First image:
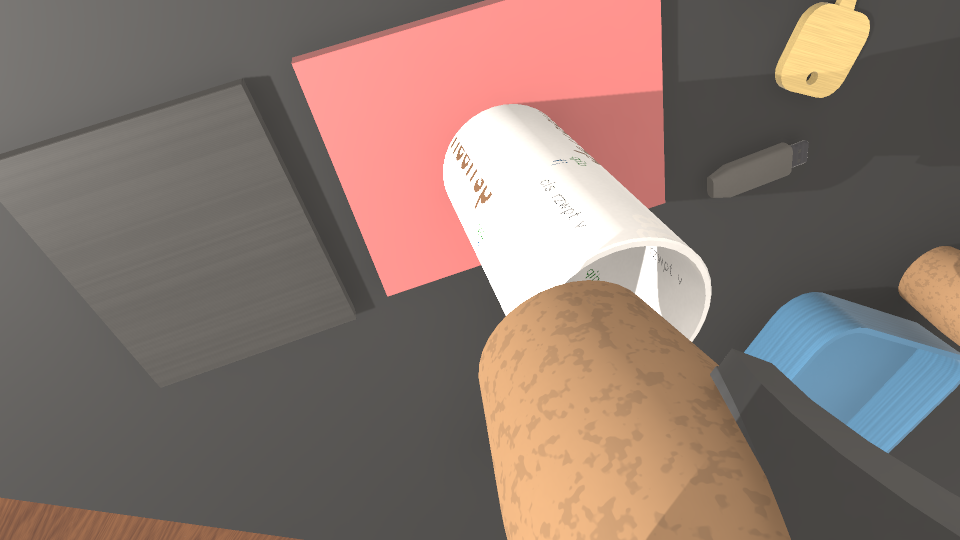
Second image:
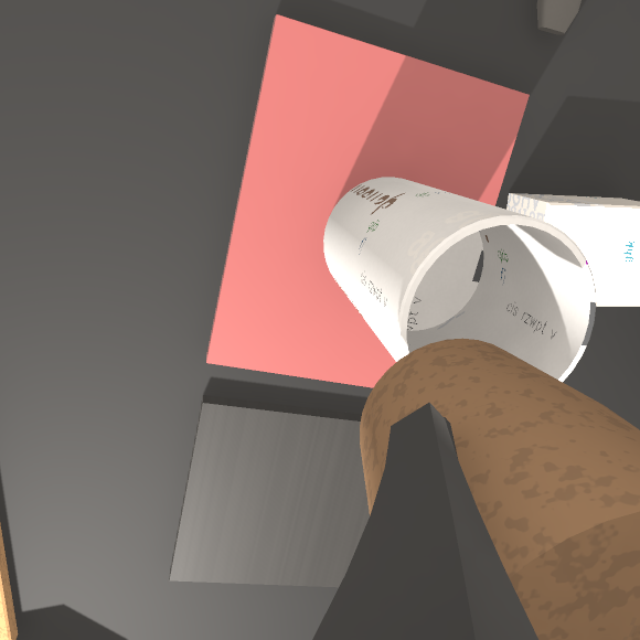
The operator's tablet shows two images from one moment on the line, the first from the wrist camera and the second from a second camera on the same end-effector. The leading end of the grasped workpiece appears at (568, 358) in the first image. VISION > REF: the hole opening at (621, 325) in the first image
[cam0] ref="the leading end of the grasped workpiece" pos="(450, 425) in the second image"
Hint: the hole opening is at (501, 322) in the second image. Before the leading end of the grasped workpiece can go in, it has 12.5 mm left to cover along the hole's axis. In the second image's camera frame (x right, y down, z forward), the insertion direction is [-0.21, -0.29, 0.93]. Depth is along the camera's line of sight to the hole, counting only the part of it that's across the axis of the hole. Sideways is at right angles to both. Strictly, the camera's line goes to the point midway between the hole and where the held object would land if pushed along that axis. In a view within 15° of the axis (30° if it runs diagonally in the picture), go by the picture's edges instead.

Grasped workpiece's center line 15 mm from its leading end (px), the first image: (610, 433)
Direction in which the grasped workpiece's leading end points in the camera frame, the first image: [-0.24, -0.52, 0.82]
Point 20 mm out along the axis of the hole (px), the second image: (566, 369)
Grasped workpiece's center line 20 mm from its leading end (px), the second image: (506, 507)
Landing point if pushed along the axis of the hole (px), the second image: (423, 390)
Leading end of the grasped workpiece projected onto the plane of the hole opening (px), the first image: (540, 309)

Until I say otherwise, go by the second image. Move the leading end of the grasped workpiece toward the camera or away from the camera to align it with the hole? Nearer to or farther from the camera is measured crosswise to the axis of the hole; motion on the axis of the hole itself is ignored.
Away

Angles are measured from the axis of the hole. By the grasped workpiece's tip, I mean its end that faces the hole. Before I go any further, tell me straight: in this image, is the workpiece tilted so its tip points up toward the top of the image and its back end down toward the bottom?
Yes

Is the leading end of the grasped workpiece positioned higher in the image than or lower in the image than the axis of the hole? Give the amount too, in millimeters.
Lower, 17 mm

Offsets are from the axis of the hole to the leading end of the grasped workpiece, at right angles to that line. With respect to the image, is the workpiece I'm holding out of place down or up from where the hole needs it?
down

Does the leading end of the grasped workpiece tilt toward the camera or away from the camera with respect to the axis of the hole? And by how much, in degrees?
Away, 1 degree

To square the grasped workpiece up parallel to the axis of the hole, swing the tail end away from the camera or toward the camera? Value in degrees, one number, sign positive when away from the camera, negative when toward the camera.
1

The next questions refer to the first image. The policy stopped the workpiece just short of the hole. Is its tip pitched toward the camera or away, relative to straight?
Its tip is pitched away from the camera.

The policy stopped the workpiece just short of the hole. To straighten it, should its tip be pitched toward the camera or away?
Its tip should be pitched toward the camera.
